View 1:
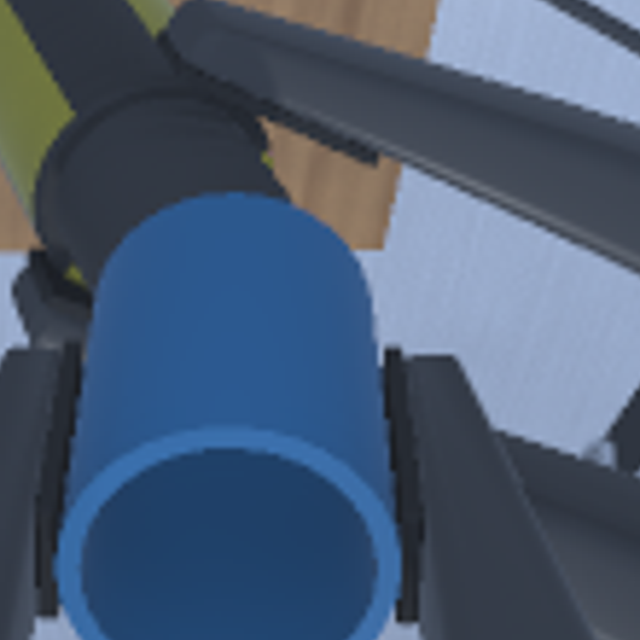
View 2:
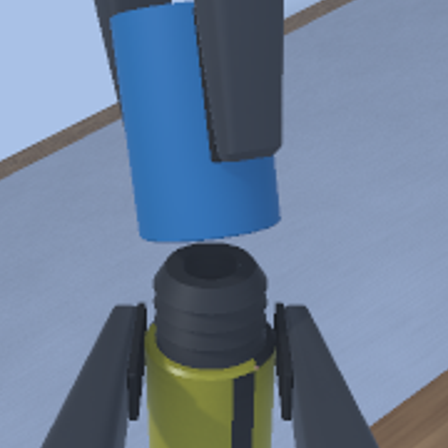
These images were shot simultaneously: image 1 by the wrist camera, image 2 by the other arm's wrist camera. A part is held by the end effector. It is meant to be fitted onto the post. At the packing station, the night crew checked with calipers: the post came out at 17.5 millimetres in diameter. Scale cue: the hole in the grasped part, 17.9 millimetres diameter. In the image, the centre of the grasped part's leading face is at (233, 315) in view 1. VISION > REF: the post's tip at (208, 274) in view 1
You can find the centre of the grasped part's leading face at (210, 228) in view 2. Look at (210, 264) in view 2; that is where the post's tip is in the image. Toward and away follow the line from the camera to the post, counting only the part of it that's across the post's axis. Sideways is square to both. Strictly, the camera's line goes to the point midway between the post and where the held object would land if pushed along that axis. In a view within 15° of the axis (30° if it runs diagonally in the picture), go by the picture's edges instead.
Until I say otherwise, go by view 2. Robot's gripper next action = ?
Swing the part's back end 7° to the right and 19° toward the viewer, pivoting on its leading end. Then push it straight on.
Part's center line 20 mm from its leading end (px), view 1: (230, 468)
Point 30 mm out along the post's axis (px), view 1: (357, 511)
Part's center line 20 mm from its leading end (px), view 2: (193, 90)
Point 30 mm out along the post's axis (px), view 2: (210, 69)
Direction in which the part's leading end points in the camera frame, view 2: [0.12, 0.98, 0.18]
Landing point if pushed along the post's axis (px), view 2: (210, 264)
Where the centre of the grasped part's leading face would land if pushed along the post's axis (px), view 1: (207, 274)
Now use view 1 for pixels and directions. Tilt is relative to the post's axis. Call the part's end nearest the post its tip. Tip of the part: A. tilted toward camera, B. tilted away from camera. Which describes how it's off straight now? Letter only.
B
